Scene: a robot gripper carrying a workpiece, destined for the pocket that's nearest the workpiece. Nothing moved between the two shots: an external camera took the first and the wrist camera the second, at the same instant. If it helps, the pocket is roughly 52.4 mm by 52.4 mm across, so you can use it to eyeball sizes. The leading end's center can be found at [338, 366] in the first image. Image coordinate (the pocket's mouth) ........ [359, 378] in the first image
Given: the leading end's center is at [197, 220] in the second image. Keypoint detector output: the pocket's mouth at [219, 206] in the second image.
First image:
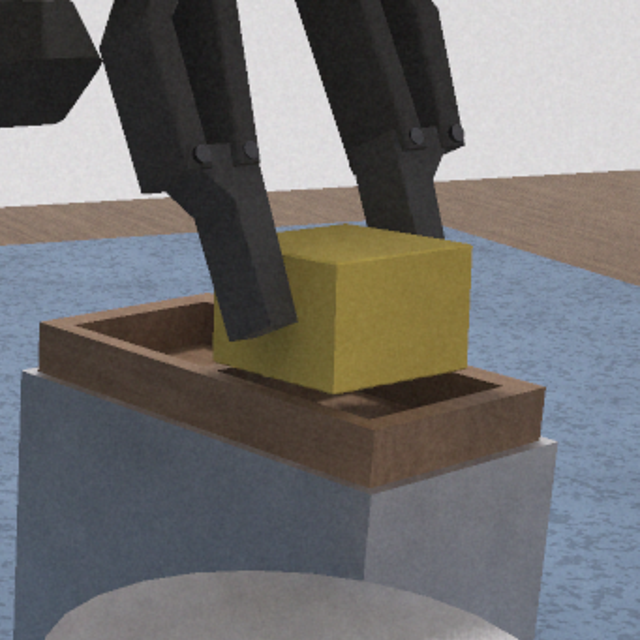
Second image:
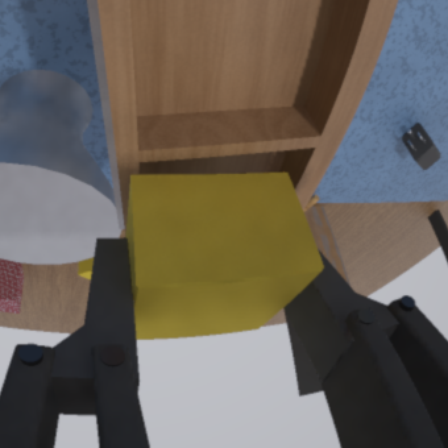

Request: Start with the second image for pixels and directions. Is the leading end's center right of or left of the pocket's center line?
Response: Left

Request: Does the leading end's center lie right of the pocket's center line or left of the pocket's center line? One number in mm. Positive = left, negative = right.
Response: +8

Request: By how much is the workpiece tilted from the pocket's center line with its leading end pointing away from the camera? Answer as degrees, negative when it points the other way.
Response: +4

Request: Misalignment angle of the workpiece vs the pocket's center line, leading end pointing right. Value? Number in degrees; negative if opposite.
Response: -1

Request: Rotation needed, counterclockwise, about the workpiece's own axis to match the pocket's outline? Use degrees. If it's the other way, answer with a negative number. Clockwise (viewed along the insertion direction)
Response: +6

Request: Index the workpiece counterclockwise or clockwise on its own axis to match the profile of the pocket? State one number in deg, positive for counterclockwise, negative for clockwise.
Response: +6
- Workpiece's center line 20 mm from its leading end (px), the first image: [340, 289]
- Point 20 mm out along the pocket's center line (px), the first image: [365, 303]
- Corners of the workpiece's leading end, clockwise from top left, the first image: [216, 362], [342, 341], [463, 369], [333, 394]
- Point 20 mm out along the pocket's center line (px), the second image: [231, 262]
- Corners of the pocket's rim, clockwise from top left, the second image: [138, 162], [315, 147], [270, 234], [141, 248]
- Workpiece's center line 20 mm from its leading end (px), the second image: [207, 276]
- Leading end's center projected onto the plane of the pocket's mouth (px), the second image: [195, 208]
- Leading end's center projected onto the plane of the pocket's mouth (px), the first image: [337, 382]

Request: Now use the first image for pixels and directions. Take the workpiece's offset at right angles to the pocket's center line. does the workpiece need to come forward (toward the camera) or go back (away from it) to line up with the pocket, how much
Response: back, 6 mm

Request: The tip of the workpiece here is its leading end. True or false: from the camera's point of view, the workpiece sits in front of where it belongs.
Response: True
